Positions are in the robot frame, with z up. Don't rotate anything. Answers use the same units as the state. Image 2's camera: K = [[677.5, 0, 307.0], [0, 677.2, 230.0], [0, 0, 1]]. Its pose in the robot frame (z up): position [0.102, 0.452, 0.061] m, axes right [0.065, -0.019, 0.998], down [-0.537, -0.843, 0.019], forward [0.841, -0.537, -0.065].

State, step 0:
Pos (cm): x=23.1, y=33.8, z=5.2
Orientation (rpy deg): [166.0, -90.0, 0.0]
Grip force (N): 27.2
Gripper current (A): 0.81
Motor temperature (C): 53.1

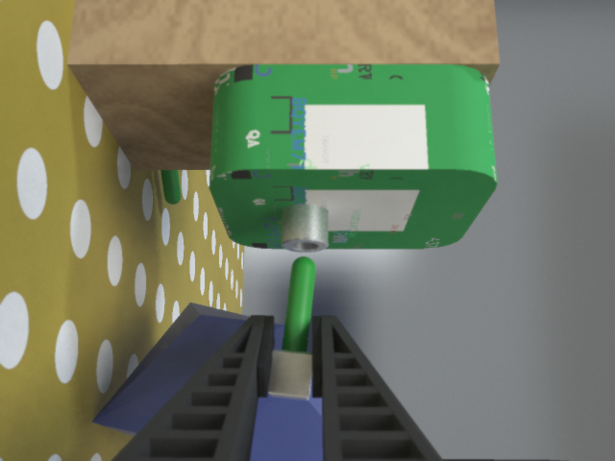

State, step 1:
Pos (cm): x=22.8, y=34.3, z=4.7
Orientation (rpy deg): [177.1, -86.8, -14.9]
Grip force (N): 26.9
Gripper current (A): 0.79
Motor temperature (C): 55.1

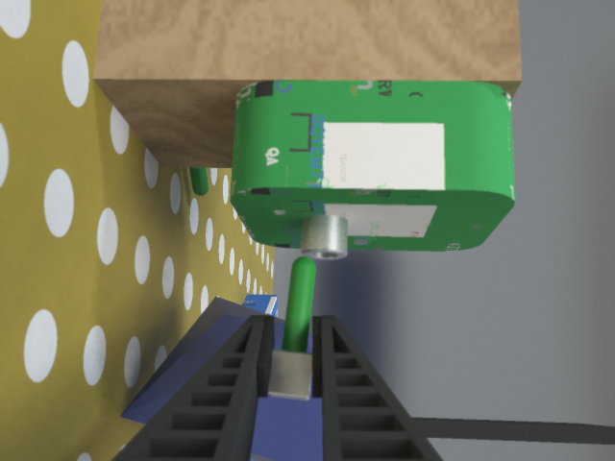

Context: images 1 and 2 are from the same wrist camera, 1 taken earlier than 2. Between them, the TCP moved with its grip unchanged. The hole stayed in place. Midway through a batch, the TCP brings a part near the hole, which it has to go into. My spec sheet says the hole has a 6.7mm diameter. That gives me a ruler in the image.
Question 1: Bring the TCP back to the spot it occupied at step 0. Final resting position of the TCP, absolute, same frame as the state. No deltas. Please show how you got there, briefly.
Now at x=22.8, y=34.3, z=4.7
Move by x=0.3, y=-0.5, z=0.5
x: 22.8 + 0.3 = 23.1
y: 34.3 - 0.5 = 33.8
z: 4.7 + 0.5 = 5.2
=> x=23.1, y=33.8, z=5.2
